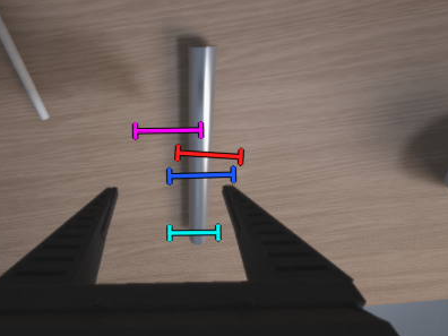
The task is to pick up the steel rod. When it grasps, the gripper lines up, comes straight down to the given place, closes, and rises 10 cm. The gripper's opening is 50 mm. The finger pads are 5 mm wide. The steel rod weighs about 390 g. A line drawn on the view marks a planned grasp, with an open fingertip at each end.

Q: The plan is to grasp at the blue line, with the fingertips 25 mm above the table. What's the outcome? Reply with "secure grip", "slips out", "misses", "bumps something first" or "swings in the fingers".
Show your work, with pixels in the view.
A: Open fingertips: (169, 176) and (233, 174)
Way in: clear.
Between the pads: nothing. They close 6 mm short of it.
Answer: misses
